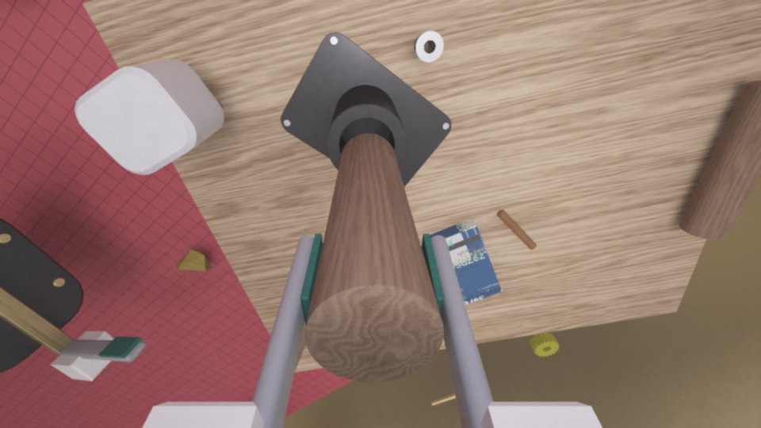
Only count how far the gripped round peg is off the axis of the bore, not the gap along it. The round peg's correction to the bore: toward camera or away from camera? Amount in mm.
Toward camera, 6.6 mm.

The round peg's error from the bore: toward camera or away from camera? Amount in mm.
Away from camera, 6.6 mm.

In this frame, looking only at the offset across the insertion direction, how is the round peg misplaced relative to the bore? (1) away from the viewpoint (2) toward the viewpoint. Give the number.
1

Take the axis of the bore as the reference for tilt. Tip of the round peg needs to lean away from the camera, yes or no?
No
